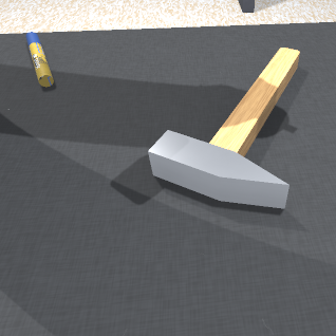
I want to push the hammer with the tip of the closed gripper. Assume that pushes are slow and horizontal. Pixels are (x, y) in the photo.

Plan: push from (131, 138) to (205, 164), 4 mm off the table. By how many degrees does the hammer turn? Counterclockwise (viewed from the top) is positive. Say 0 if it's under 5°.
0
